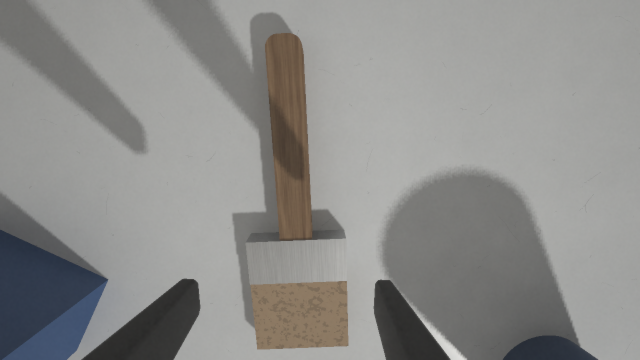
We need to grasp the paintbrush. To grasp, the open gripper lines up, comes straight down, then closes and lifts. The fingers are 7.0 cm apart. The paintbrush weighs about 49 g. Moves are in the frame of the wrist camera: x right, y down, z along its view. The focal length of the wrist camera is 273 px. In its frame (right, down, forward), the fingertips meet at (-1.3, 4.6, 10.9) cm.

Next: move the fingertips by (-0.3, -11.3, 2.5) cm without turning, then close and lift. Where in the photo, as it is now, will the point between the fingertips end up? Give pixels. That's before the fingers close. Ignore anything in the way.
(286, 45)

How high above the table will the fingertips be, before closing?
0.8 cm

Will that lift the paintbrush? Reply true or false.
true
